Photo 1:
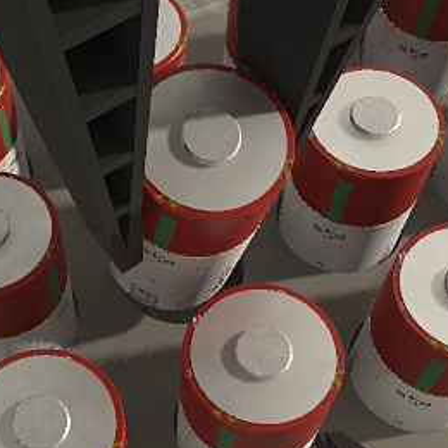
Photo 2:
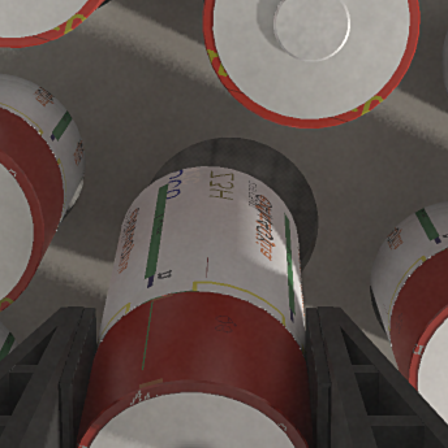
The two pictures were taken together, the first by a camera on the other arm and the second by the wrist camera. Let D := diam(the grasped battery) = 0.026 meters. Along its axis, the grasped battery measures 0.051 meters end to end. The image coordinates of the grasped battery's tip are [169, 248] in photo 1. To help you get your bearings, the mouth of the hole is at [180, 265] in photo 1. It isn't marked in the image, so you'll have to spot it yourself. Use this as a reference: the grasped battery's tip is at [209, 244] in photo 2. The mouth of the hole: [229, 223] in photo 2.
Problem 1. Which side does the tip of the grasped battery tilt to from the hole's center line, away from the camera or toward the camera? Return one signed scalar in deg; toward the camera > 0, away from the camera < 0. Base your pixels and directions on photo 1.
-10

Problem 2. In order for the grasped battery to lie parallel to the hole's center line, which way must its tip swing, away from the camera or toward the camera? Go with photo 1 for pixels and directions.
Toward

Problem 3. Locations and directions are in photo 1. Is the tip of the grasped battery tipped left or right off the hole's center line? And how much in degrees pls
Left, 6°

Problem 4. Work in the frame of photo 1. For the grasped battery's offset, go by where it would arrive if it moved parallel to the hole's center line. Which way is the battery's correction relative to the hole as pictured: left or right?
Right

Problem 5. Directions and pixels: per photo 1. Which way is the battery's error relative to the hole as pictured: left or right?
Left

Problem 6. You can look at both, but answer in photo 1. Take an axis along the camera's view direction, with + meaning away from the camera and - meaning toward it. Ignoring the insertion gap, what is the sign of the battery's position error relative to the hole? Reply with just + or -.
-

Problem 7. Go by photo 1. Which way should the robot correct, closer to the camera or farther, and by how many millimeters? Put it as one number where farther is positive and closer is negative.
+1.8 mm
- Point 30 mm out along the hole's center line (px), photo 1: [184, 187]
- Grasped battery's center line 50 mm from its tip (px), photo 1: [210, 138]
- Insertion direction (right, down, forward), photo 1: [0.03, 0.47, 0.88]
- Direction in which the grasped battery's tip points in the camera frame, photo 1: [-0.07, 0.30, 0.95]
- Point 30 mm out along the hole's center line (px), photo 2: [228, 293]
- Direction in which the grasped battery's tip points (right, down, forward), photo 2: [0.01, -0.39, 0.92]
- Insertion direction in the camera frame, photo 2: [0.00, -0.20, 0.98]
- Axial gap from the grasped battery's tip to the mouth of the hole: 10.2 mm
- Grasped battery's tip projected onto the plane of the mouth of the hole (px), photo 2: [210, 224]
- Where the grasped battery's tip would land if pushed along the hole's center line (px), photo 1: [169, 272]

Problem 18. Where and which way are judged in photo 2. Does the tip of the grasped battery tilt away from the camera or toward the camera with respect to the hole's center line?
Toward

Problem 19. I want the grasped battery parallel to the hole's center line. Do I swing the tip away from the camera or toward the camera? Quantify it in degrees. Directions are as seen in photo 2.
Away, 12°

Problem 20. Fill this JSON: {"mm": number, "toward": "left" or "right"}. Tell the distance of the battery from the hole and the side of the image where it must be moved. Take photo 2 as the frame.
{"mm": 2.9, "toward": "right"}

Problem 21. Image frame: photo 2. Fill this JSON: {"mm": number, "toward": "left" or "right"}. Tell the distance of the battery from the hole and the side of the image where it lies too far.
{"mm": 2.9, "toward": "left"}
